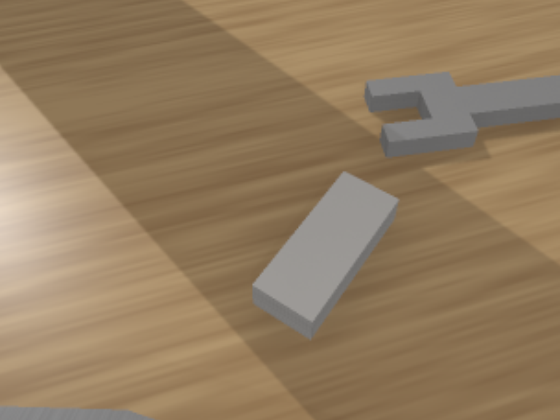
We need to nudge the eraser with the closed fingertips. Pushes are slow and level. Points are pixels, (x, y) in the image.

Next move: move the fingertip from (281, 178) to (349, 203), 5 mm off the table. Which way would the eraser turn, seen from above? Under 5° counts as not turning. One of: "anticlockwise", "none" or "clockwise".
clockwise
